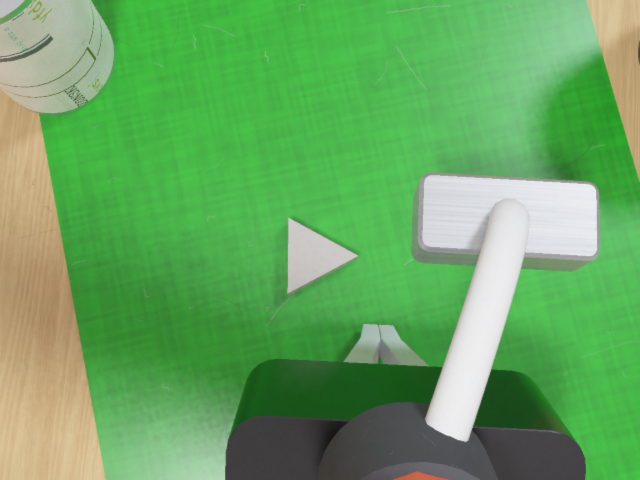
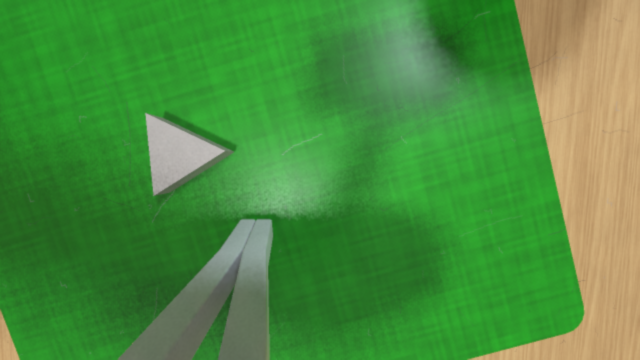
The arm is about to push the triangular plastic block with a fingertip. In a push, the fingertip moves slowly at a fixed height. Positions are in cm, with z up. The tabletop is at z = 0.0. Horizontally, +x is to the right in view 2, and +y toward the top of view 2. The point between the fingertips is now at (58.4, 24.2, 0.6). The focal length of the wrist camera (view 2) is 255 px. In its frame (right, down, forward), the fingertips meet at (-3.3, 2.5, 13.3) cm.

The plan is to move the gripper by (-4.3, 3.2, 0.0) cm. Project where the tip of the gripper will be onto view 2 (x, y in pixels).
(172, 167)

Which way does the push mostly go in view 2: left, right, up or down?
left

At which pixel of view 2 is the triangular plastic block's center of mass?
(182, 154)

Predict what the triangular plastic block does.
It slides, and turns clockwise by about 30° (seen from above).
